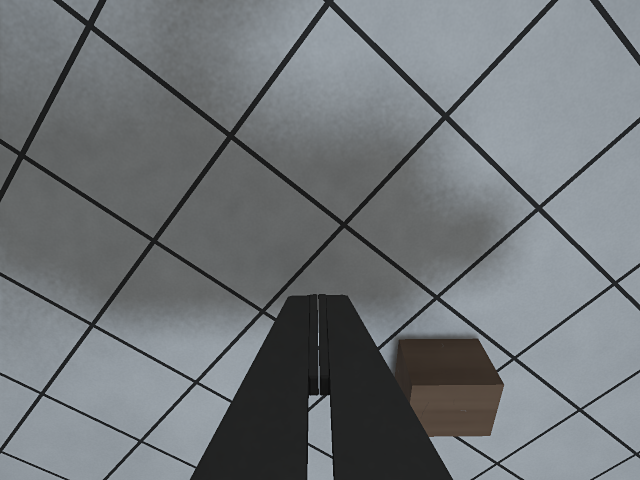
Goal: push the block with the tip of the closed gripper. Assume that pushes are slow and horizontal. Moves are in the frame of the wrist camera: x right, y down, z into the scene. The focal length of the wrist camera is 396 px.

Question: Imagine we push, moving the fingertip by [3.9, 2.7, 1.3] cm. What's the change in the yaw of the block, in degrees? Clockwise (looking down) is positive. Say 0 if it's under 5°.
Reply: 0

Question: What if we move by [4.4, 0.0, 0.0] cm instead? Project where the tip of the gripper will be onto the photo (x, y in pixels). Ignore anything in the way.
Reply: [462, 301]

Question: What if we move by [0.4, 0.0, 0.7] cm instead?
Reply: [329, 298]

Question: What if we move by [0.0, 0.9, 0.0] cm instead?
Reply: [317, 330]
